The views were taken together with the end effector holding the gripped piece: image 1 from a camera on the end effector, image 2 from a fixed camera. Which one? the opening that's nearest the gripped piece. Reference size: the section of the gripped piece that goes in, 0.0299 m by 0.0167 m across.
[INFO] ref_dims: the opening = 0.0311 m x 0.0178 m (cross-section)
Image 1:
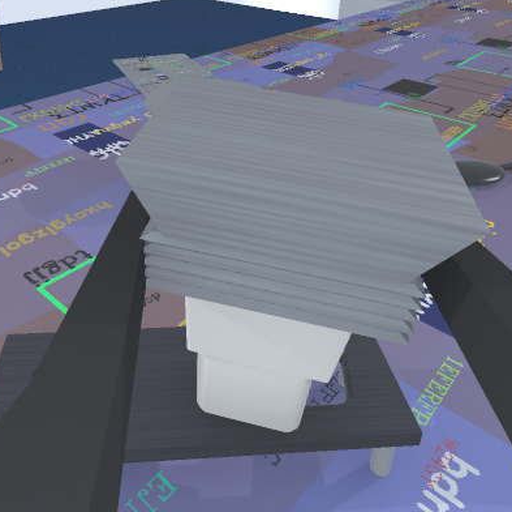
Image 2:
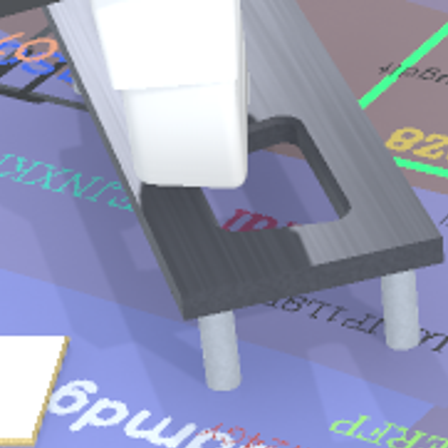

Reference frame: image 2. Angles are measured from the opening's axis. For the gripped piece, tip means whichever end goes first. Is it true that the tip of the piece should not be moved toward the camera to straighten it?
No
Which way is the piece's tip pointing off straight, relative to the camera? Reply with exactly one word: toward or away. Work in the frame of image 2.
away
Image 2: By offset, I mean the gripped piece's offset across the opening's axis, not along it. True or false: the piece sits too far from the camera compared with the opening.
True
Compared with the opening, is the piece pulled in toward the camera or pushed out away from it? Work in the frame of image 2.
Pushed out
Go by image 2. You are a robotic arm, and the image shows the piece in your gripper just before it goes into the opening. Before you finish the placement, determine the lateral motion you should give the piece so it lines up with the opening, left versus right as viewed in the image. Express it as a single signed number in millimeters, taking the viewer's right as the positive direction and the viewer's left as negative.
+9.4 mm
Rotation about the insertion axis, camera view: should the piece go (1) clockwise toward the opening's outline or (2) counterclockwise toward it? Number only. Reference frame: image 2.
2
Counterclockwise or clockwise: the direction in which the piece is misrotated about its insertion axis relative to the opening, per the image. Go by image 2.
clockwise
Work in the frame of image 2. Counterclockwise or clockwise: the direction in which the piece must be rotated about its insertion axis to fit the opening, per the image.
counterclockwise
